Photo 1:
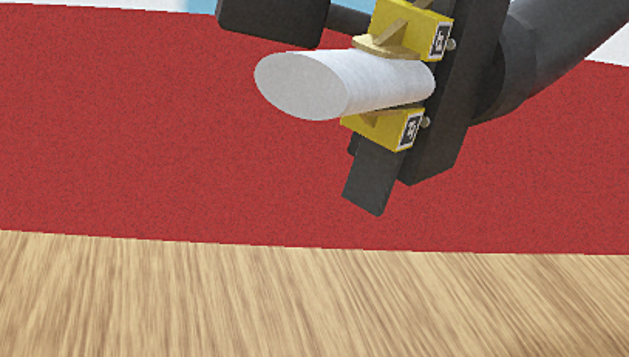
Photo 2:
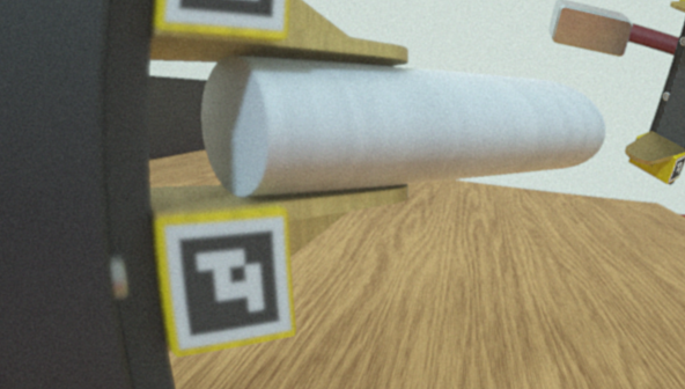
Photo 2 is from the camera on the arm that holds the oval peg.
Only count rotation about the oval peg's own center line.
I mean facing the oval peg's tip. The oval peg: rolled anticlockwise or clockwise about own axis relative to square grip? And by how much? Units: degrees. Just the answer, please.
anticlockwise, 7°

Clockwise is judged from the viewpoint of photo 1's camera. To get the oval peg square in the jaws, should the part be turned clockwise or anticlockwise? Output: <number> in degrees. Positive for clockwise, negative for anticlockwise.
7

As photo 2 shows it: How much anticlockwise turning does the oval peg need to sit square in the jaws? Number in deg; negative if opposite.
7
